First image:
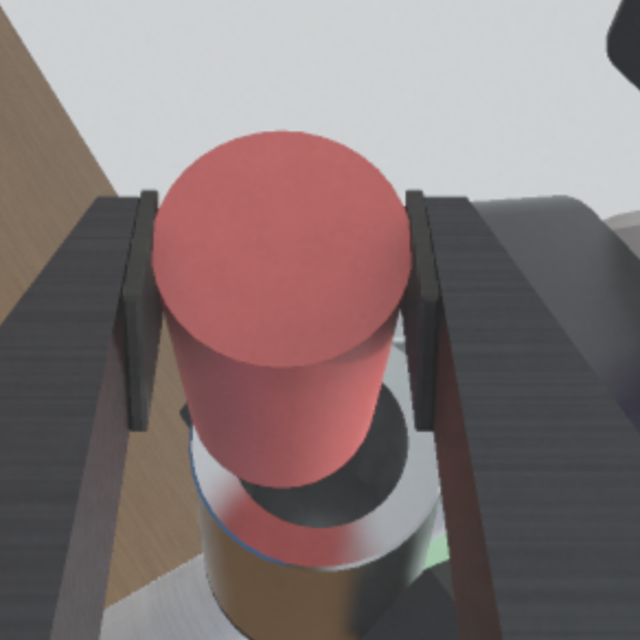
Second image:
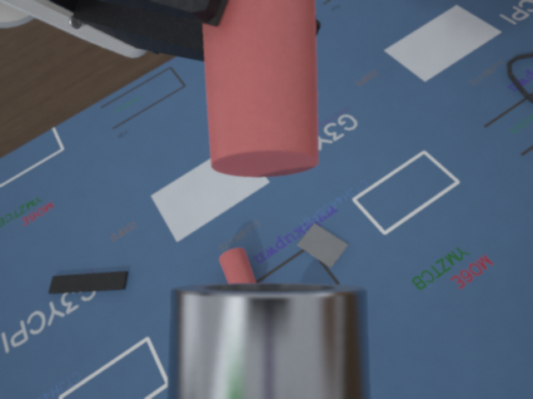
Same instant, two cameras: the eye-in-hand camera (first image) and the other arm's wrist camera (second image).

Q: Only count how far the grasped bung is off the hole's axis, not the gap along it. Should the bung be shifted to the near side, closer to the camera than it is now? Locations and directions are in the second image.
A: Yes
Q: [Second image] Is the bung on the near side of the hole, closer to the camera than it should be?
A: No
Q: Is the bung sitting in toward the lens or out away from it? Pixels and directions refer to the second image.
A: out
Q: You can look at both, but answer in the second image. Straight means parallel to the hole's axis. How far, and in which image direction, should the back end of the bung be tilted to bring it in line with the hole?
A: 2° to the right
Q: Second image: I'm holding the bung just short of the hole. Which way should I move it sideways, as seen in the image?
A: Right.
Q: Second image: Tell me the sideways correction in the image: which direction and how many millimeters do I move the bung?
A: Right, 1 mm
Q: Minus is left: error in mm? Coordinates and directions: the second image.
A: -1 mm
